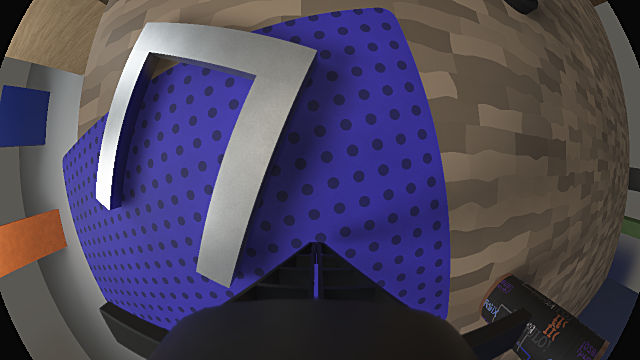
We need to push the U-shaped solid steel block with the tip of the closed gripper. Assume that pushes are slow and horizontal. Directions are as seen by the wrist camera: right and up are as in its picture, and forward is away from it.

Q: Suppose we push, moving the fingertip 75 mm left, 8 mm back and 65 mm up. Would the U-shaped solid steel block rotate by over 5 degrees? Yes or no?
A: No
